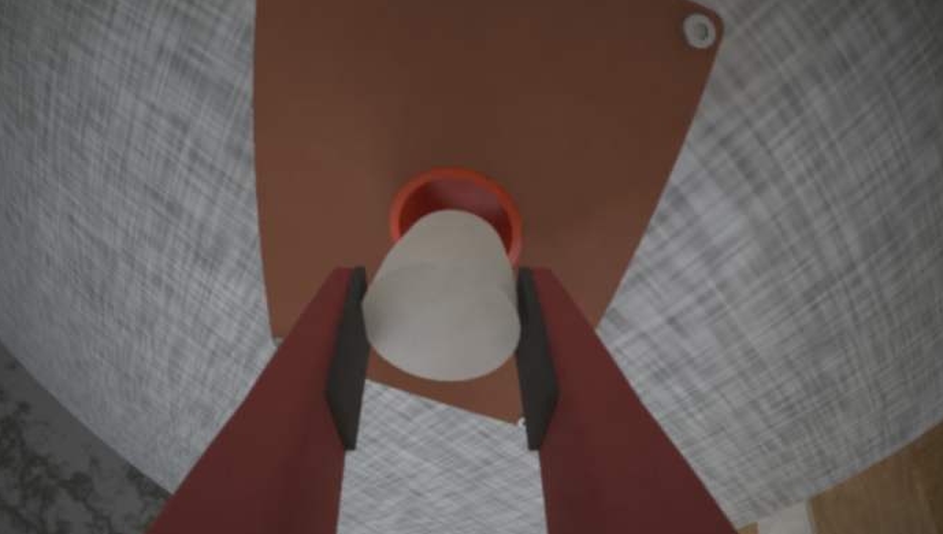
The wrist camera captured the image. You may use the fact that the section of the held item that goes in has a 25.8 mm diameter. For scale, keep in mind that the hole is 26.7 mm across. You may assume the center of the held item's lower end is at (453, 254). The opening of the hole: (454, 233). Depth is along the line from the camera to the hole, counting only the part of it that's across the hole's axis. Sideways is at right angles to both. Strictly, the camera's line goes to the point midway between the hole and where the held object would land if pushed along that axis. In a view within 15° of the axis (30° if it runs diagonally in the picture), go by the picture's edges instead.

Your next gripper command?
Swing the held item's rear end 7° left, pivoting on its leading end. Shift the held item 1.9 mm left. Then slide it straight in.
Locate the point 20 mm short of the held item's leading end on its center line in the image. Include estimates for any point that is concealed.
(441, 318)
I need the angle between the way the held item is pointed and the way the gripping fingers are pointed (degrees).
8°
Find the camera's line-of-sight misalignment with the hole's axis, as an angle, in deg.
30°
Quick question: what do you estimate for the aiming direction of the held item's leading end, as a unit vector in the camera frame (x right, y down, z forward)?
[0.13, -0.68, 0.72]
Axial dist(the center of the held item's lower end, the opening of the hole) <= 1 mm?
no
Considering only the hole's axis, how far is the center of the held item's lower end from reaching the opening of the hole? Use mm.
8.7 mm
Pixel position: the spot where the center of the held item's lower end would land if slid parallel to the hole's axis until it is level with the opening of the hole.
(462, 235)
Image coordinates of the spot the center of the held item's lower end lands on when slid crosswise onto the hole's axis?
(444, 252)
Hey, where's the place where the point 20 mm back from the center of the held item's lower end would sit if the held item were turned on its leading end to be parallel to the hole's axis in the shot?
(428, 312)
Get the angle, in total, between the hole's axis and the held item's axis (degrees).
7°
